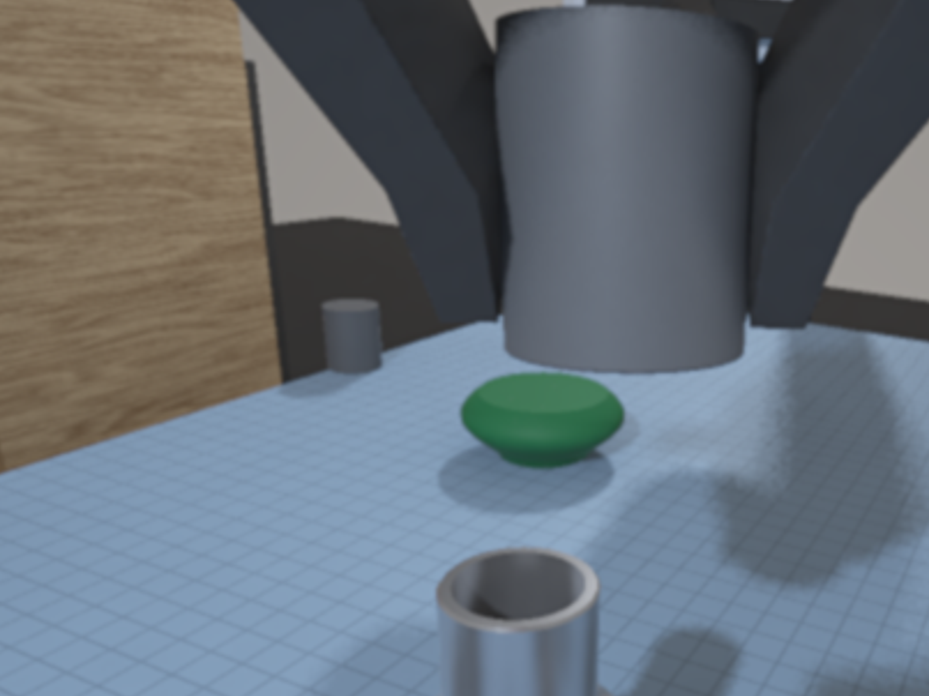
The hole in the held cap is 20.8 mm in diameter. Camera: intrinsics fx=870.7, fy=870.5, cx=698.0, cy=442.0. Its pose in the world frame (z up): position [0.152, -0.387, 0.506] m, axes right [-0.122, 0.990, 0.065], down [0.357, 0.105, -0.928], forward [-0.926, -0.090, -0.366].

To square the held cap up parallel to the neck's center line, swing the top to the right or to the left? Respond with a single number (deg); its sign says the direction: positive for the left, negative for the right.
-1
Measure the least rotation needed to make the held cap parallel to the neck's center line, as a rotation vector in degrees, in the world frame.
[-2, 5, 0]
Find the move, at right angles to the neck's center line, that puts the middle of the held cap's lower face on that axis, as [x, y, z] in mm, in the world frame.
[0.0, -12.0, 0.0]
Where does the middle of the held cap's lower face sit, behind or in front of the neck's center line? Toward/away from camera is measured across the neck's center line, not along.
In front
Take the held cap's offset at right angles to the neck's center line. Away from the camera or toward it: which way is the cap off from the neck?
toward
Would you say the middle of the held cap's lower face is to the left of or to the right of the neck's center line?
Right
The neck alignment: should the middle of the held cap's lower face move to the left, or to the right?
Left
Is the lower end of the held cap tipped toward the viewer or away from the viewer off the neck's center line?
Toward
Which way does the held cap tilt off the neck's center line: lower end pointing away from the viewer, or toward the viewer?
Toward
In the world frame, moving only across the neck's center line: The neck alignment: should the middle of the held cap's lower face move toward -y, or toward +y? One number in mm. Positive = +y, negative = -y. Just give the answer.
-12
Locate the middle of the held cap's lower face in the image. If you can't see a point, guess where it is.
(625, 349)
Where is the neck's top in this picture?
(519, 583)
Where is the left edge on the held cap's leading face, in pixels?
(503, 348)
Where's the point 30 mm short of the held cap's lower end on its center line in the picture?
(628, 46)
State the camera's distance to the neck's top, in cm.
10.9 cm
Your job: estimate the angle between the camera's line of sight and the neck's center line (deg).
59°
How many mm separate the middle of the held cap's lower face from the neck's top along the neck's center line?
31 mm
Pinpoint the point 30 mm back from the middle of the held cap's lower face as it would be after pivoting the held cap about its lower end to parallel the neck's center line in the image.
(636, 44)
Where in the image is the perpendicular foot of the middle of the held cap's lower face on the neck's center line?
(516, 339)
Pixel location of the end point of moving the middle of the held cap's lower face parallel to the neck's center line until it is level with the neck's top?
(616, 595)
